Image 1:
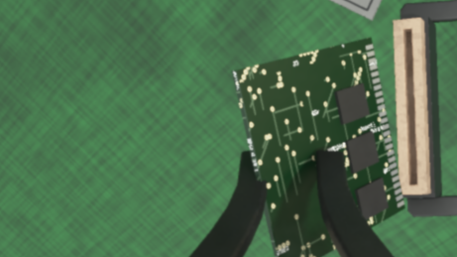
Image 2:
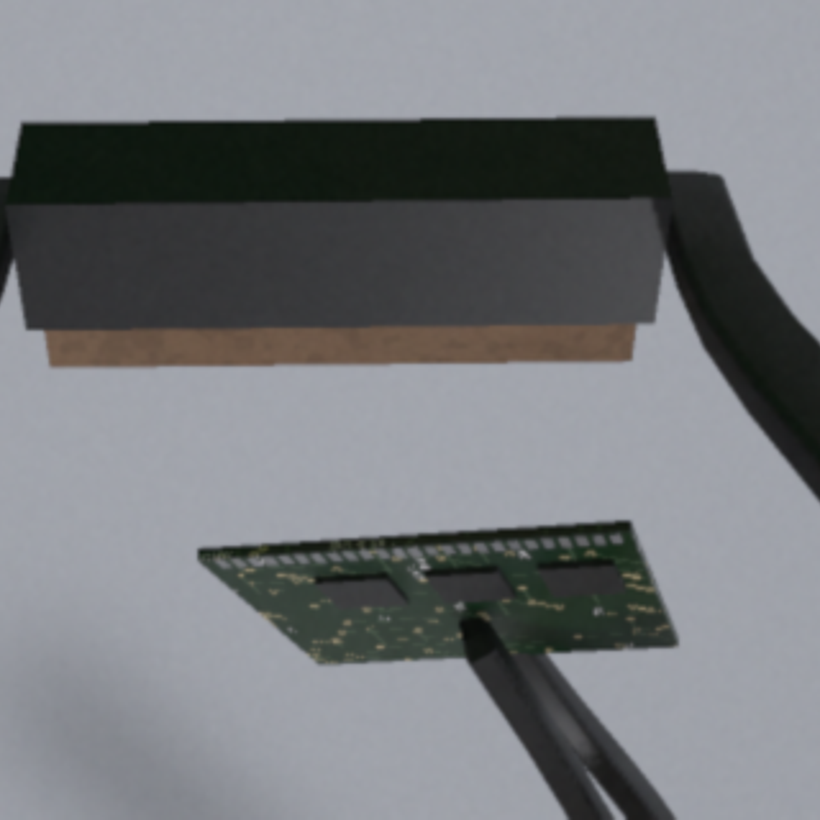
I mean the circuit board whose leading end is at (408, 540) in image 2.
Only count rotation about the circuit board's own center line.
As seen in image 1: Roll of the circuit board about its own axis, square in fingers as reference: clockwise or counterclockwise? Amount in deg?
Counterclockwise, 17°
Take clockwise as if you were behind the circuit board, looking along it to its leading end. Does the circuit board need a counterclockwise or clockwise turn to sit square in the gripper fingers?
Clockwise
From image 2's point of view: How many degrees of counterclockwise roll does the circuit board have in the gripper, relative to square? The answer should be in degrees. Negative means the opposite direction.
-17
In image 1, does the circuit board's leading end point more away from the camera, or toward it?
Away
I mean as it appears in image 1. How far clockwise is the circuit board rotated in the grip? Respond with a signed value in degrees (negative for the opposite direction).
-17
